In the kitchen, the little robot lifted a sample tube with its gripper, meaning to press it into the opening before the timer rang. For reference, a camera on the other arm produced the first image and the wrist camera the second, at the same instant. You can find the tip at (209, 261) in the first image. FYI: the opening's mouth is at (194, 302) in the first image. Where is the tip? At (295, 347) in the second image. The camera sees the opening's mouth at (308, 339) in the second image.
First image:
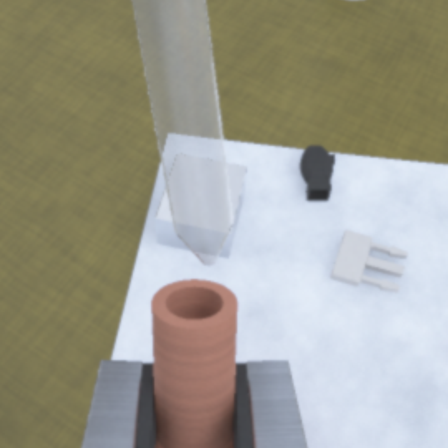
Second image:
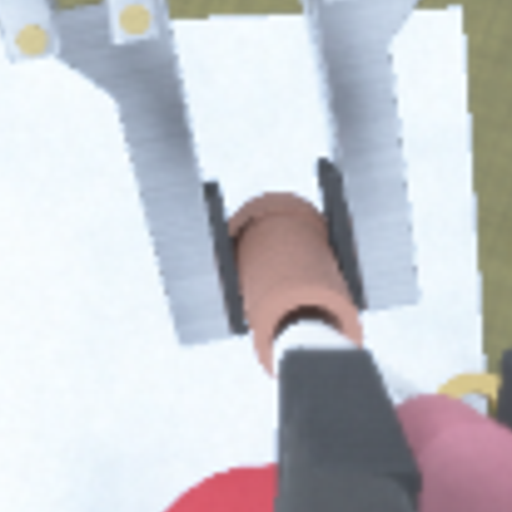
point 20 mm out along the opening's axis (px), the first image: (194, 202)
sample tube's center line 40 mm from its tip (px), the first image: (175, 42)
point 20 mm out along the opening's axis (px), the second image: (328, 398)
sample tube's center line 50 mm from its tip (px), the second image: (399, 429)
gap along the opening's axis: 1.11 cm
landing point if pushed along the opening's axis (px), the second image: (286, 317)
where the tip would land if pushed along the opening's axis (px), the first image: (208, 315)
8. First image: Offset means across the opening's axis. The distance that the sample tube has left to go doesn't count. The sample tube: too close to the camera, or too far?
Too close
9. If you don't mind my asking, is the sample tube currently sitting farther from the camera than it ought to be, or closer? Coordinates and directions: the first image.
closer
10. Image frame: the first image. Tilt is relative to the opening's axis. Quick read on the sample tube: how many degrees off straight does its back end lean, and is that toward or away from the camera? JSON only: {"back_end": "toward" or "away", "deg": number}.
{"back_end": "toward", "deg": 12}
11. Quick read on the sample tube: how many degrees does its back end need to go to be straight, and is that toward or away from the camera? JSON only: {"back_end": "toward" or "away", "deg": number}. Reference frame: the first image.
{"back_end": "away", "deg": 12}
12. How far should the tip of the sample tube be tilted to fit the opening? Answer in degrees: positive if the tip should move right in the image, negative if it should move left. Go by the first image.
-7°
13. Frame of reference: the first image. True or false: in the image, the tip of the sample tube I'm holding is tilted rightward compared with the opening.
True
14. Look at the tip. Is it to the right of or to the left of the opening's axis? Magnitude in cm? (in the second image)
left, 0.20 cm
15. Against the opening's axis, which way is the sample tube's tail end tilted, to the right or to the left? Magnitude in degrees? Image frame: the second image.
right, 8°
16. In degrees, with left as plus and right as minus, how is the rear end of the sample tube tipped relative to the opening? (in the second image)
-8°
